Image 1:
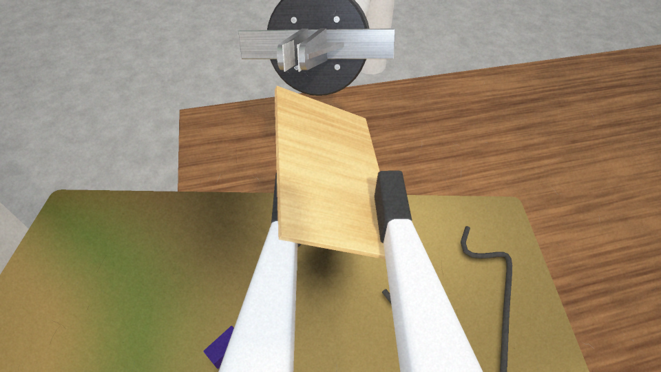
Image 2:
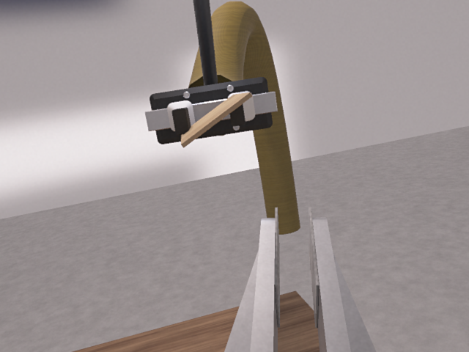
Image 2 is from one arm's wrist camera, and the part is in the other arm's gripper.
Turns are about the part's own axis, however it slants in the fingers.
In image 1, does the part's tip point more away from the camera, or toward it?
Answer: Away
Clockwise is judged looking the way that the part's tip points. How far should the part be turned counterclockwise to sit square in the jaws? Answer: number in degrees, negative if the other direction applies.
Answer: 28
